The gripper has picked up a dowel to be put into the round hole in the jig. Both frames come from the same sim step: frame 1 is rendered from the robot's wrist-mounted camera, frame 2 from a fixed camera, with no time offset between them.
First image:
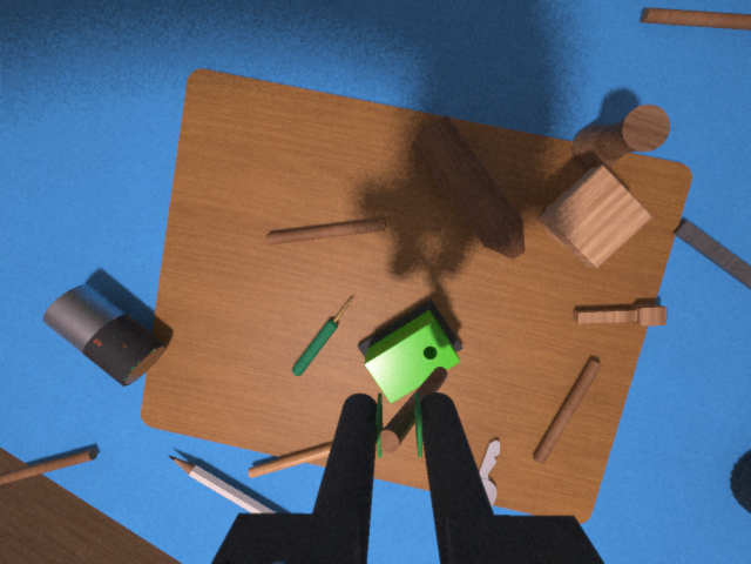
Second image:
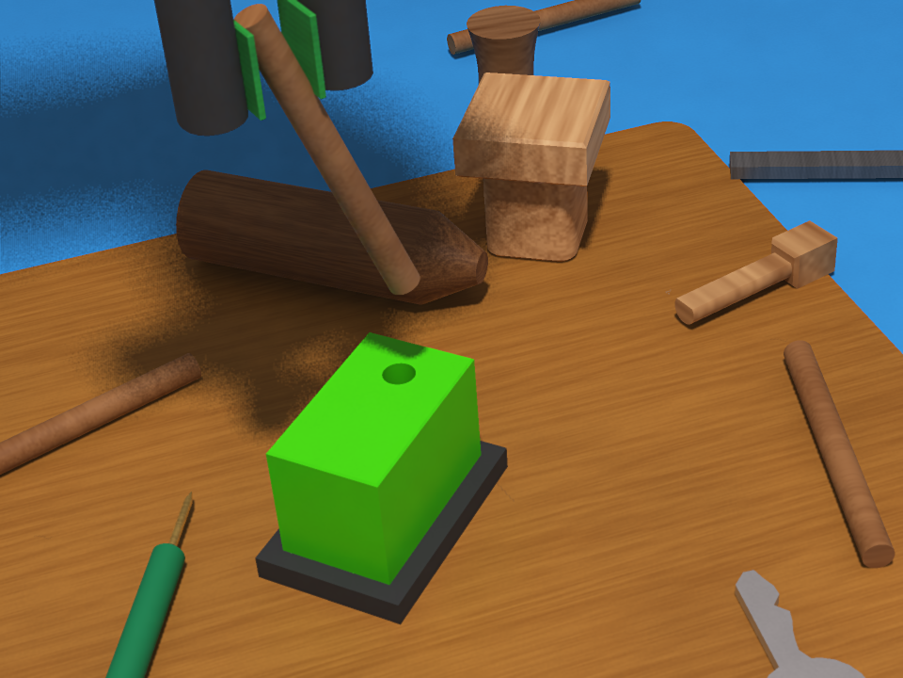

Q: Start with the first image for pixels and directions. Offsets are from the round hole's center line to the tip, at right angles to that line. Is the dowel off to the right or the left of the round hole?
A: It's off to the right.
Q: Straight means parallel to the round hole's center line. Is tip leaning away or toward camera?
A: away
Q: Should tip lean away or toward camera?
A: toward
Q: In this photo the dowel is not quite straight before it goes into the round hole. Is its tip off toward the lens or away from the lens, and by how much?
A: Away from the lens, 8.8°
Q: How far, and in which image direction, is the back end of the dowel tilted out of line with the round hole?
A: 17.8° to the left
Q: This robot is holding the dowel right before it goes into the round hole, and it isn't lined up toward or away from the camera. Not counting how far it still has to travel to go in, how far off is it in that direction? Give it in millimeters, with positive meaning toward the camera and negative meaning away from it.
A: -3.1 mm
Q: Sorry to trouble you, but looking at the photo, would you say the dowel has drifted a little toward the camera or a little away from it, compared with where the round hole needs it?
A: away
